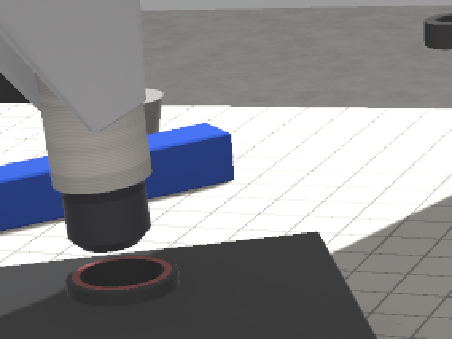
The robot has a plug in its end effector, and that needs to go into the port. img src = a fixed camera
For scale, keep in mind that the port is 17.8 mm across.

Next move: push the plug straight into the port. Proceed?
Not yet. Tilt the plug's rear end 2° to the right, pivoting on its tip. Move the plug 2 mm to the right and 1 mm further from the camera. Then slide it straight in.
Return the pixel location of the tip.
[110, 242]
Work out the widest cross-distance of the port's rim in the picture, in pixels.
86
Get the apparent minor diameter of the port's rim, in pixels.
27
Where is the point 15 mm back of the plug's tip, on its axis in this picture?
[101, 173]
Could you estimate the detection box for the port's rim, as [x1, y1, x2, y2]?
[79, 258, 164, 287]
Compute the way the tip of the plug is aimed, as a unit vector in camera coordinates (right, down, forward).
[0.17, 0.91, 0.39]
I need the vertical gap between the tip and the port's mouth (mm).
7
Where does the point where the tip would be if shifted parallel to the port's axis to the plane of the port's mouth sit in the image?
[113, 274]
